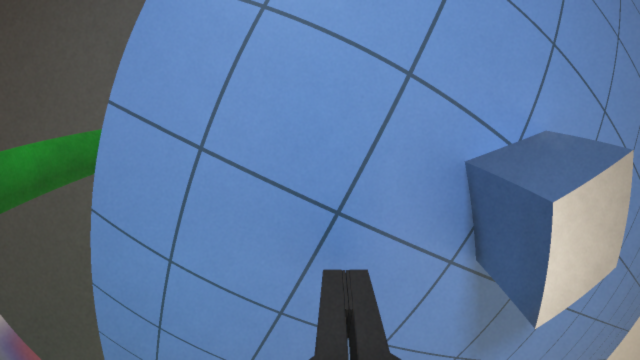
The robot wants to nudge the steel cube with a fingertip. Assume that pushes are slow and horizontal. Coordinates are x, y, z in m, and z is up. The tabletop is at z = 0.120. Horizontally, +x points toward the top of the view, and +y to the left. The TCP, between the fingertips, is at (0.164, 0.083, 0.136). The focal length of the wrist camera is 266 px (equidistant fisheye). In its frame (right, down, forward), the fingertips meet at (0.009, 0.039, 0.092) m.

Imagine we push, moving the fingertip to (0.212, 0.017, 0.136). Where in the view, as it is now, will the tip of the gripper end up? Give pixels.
(522, 160)

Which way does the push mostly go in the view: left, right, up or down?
right

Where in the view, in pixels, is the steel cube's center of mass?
(550, 216)

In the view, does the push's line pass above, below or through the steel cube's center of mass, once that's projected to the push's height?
Above it

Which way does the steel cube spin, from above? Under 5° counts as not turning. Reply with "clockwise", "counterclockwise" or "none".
clockwise

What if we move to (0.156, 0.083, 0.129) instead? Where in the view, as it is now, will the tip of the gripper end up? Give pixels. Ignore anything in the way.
(342, 292)
